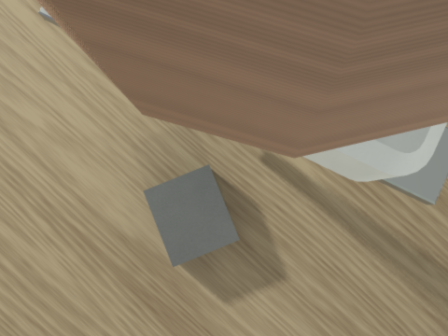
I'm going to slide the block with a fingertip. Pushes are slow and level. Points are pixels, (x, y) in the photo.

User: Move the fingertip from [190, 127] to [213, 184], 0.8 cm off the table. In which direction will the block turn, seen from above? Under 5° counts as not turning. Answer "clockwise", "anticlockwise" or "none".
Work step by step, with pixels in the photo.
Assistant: In the photo, it goes mostly down.
The center of mass is at [192, 214].
The push's line passes right of the center of mass.
Pushing down, right of the center of mass, turns it clockwise.
Answer: clockwise
